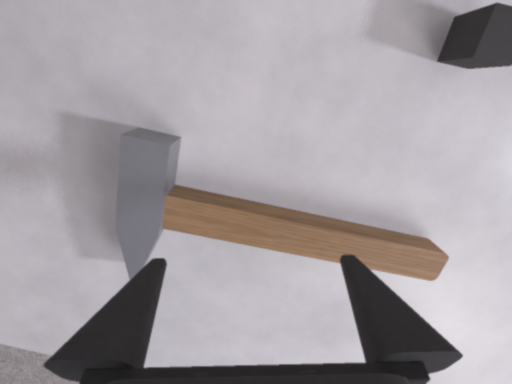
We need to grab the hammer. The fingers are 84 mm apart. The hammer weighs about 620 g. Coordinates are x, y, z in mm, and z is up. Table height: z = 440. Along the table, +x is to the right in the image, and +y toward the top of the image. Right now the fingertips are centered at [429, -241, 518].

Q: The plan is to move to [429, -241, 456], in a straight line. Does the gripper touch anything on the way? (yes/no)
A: yes
